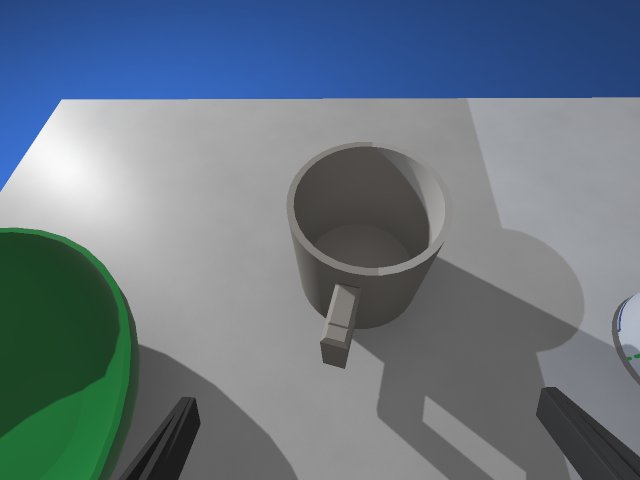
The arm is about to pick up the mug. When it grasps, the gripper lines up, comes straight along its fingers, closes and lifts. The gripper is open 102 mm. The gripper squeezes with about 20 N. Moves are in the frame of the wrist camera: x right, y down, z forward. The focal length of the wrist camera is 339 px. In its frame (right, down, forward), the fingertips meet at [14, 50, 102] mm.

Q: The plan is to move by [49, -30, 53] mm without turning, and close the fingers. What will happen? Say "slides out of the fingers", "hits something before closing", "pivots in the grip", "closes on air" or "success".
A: hits something before closing

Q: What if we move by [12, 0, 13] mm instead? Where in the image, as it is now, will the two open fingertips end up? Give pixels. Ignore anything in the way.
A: [246, 391] and [548, 382]

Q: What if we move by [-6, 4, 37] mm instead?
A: [215, 376] and [464, 368]
